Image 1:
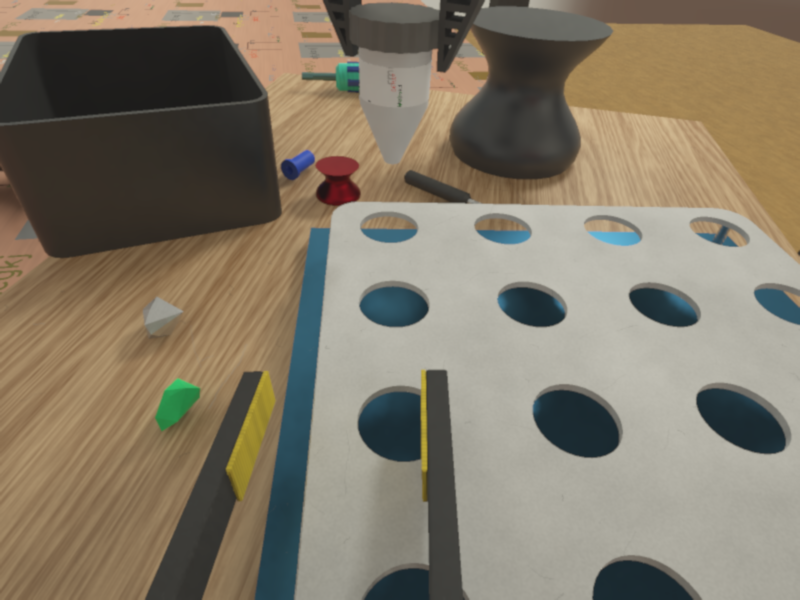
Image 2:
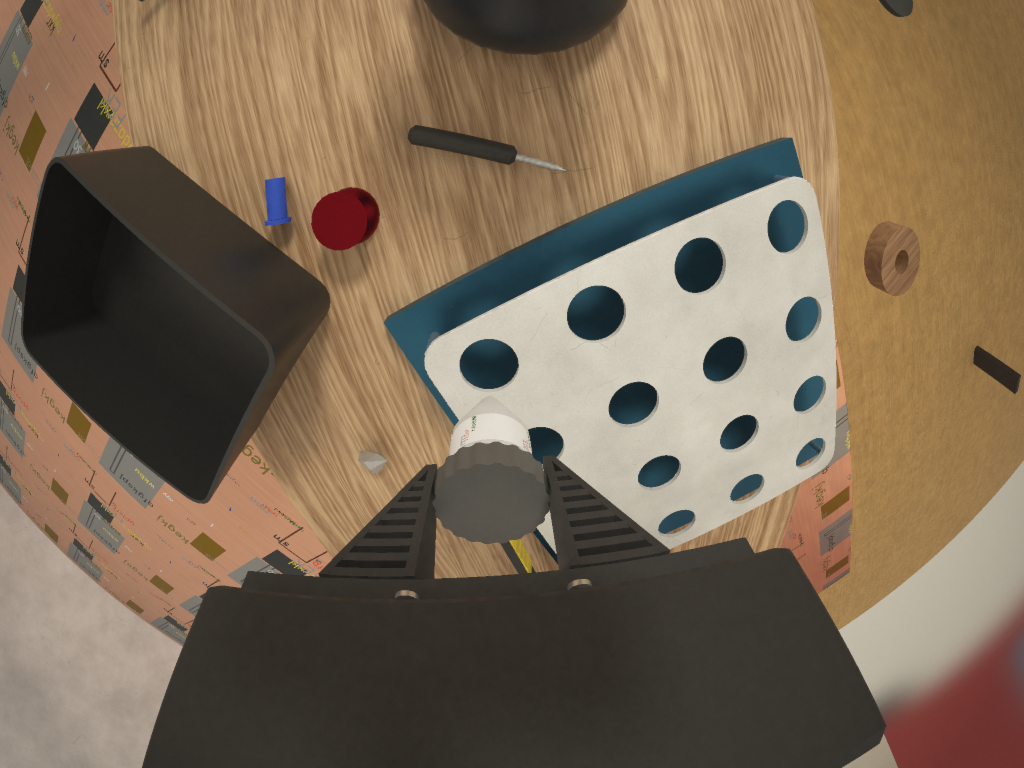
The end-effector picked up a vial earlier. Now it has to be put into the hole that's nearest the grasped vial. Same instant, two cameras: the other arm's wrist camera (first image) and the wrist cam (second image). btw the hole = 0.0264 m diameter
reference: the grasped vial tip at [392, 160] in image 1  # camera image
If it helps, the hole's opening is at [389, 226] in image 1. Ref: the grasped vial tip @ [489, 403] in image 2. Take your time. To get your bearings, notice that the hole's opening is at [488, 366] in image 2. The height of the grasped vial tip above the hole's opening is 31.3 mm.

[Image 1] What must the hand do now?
It's lined up and straight, so push it straight in.
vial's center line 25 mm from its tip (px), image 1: [394, 98]
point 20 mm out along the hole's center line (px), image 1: [390, 186]
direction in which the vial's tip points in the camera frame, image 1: [-0.04, 0.75, 0.66]
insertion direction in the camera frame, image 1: [-0.05, 0.76, 0.65]
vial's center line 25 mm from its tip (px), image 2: [490, 444]
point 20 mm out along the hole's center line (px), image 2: [489, 388]
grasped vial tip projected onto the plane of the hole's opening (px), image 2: [488, 366]
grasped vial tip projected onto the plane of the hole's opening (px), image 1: [389, 226]
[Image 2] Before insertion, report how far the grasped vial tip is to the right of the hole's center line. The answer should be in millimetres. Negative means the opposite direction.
0
